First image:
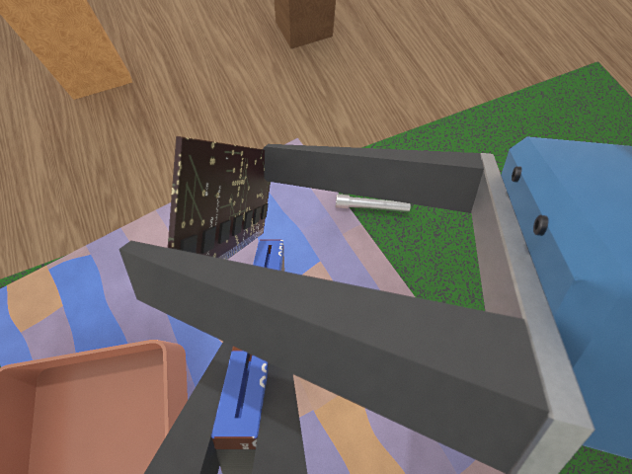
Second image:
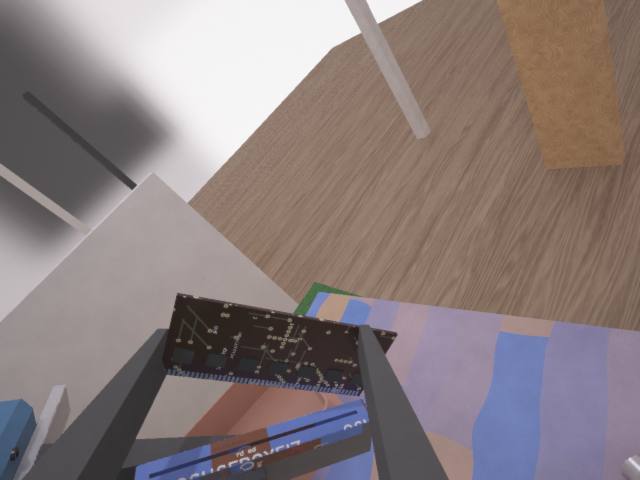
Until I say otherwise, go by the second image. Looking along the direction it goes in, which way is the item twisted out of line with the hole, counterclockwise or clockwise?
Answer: It's twisted 9° clockwise out of line.
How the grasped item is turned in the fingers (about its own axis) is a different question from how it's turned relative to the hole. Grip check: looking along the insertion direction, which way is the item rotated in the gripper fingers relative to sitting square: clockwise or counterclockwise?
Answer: Counterclockwise
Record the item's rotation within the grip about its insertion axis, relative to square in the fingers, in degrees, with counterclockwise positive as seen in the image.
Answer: +8°
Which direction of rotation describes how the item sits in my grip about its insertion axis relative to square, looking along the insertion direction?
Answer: Counterclockwise
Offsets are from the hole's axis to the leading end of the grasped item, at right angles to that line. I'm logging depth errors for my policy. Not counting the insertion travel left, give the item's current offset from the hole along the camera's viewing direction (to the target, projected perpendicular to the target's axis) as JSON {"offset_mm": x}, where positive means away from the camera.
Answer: {"offset_mm": 11.7}
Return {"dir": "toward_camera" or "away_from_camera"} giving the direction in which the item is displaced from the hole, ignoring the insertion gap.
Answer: {"dir": "away_from_camera"}
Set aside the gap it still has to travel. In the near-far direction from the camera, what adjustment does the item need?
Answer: Move it nearer the camera.
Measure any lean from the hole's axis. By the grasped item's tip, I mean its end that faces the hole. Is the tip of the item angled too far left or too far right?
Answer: Too far left
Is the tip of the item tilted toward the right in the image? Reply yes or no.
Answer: no
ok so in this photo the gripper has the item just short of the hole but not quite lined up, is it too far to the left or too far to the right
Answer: too far to the right
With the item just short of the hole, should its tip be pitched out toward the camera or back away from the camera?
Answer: Out toward the camera
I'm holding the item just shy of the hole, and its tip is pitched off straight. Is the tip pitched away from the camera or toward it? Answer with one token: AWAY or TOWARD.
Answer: AWAY
